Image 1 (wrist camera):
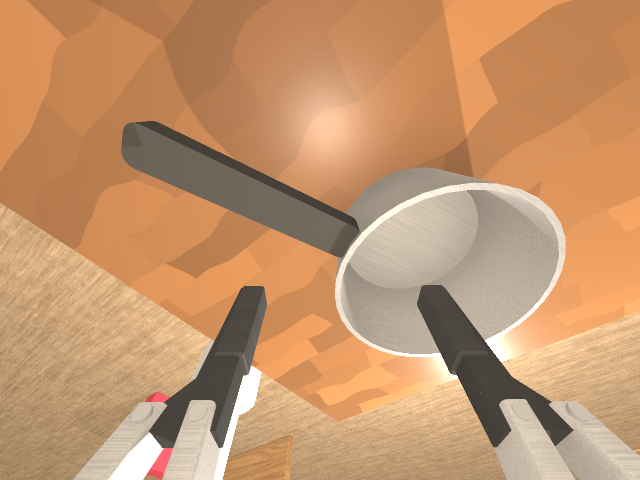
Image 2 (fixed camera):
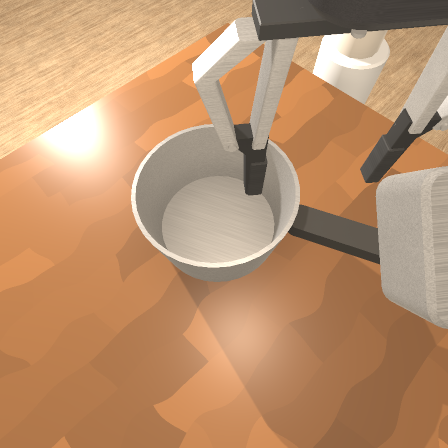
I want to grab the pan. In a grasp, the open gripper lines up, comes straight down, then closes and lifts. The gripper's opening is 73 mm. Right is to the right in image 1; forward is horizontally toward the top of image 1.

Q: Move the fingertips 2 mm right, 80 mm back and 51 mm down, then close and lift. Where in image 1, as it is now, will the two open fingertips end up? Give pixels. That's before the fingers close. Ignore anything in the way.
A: (291, 324) and (379, 324)

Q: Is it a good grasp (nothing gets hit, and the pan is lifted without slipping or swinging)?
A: No.

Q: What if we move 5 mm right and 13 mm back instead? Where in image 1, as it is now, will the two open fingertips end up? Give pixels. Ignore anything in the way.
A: (278, 315) and (422, 314)

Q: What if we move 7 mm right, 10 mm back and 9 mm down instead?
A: (285, 298) and (422, 298)

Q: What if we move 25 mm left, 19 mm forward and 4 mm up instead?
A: (200, 269) and (371, 269)

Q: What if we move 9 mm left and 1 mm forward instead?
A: (247, 294) and (400, 293)

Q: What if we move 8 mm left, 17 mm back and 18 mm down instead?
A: (261, 297) and (387, 296)

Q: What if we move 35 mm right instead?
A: (338, 296) and (491, 295)

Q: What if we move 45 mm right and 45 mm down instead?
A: (349, 246) and (462, 246)
